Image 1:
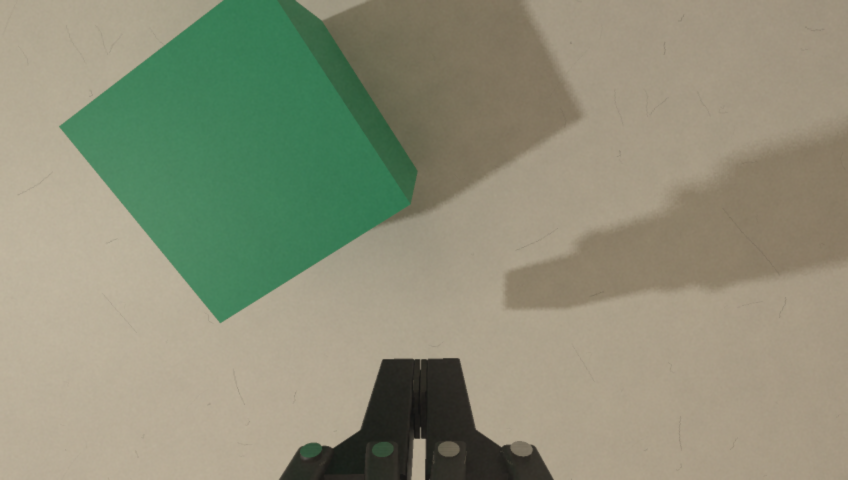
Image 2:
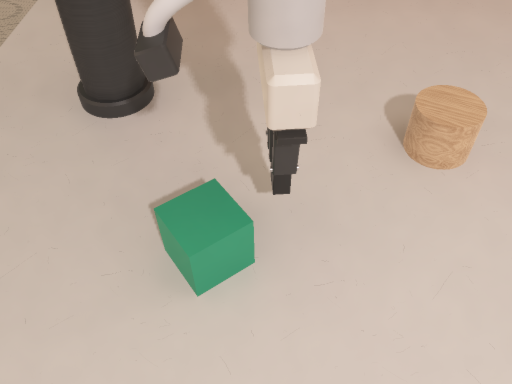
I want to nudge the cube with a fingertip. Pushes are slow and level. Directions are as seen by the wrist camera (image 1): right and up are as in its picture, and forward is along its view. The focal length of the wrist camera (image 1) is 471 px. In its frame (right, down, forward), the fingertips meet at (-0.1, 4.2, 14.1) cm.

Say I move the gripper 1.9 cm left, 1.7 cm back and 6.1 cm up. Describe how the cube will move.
It slides, and turns counterclockwise by about 25° (seen from above).

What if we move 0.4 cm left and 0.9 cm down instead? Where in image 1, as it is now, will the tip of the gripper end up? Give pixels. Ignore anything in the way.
(409, 412)

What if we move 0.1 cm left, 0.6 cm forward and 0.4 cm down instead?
(417, 388)

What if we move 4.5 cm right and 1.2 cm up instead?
(569, 342)

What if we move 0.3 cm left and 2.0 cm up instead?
(410, 313)

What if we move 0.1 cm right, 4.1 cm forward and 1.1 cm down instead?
(425, 377)

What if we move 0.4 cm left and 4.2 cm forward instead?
(411, 348)

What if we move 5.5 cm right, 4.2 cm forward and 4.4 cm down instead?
(564, 461)
